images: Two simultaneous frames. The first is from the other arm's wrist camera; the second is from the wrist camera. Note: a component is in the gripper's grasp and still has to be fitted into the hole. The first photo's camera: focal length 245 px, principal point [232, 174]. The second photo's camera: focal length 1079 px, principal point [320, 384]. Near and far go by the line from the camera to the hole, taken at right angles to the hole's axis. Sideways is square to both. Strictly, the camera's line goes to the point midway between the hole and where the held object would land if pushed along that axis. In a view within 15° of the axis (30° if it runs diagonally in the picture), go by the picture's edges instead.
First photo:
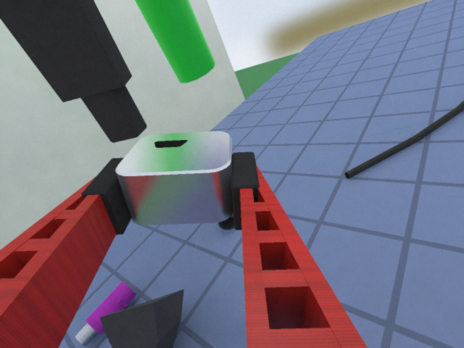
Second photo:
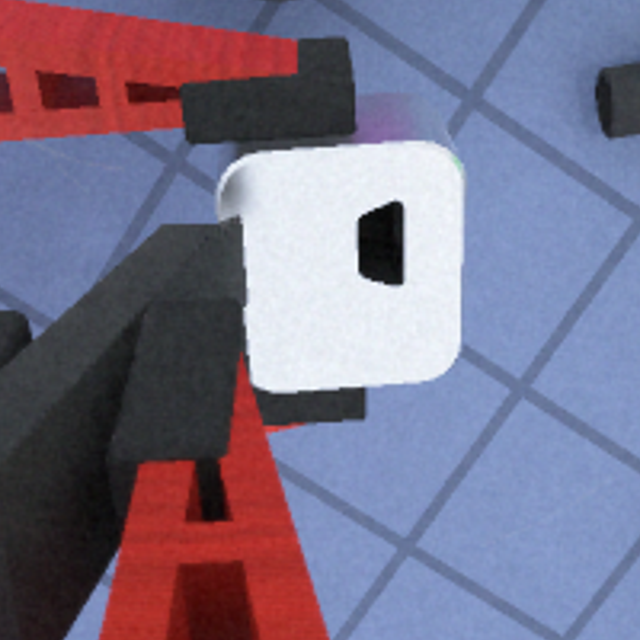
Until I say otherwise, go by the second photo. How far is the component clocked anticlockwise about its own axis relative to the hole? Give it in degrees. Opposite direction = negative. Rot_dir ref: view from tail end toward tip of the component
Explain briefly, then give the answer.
Across its tip, its midline runs from [207, 260] to [245, 260]
Matched to the hole, that would run from [207, 260] to [245, 260]
So it's rolled about 0°
Answer: 0
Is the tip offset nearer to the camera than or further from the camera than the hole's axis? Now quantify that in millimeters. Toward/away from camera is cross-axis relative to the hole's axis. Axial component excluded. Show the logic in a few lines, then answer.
The second photo: tip at [226, 260], hole at [381, 245]
The first photo: tip at [127, 135], hole at [169, 143]
Let g be the gap along the axis, d the offset away from the second photo's camera, and s the offset to the right in the second photo
s ≈ -18.8 mm
In the second photo it looks -2.5 mm out along the axis: 0.45 g + 0.88 d + 0.14 s = -2.5
In the first photo it looks 3.9 mm out along the axis: 0.93 g - 0.1 d + 0.36 s = 3.9
Solving: g = 10.9 mm, d = -5.4 mm
Answer: Nearer, 5.4 mm
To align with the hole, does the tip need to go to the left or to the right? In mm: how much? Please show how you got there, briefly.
Tip at [226, 260], hole at [381, 245]
Gap along the axis ≈ 11.0 mm
Pushed straight in, it lands at [227, 220]
Its miss has a component of 150.2 px to the left
Scale that way ≈ 8.0 px/mm
Offset = 150.2 / 8.0 = 18.8 mm
Answer: Right, 18.8 mm
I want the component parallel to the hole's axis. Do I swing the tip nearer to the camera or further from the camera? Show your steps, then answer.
Tip at [226, 260]
50 mm back along its center line: [69, 453]
If it were straight, that would be at [212, 553]
The difference has a component of 98.9 px nearer to the camera
At about 10.6 px/mm, that's 98.9 / 10.6 = 9.3 mm
Its tail end leans asin(9.3 / 50) = 11° that way, so its tip points further from the camera
Answer: Nearer
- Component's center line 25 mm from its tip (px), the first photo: [61, 30]
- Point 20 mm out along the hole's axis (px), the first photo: [158, 84]
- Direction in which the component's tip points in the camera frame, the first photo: [0.23, 0.72, 0.65]
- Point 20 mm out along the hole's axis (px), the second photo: [399, 324]
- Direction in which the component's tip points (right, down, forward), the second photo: [0.15, -0.39, 0.91]
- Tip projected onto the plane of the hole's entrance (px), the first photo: [137, 171]
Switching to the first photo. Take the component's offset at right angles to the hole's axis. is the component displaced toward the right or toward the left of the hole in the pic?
toward the left
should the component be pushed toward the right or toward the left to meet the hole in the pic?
toward the right
